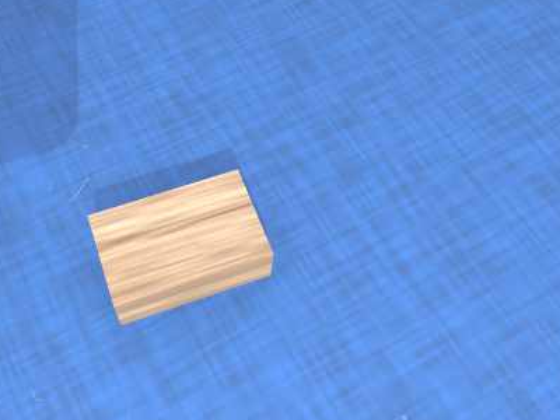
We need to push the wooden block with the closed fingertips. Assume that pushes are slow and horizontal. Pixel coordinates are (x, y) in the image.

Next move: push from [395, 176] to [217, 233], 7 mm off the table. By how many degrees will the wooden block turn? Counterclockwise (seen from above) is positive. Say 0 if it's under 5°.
0
